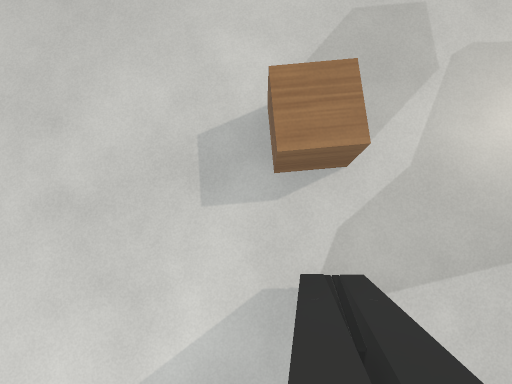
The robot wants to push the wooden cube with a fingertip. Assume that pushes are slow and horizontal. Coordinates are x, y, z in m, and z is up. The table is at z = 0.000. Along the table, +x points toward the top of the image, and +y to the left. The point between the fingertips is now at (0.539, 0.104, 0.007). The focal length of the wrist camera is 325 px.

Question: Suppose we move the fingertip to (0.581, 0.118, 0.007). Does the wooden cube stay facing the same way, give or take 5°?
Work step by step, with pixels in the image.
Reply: The push goes from (329, 292) to (281, 159).
In the image, it goes mostly up.
The center of mass is at (311, 121). Projected to the push's height, it's at (308, 128).
The push's line passes left of the center of mass.
Pushing up, left of the center of mass, turns it clockwise.
Answer: No.
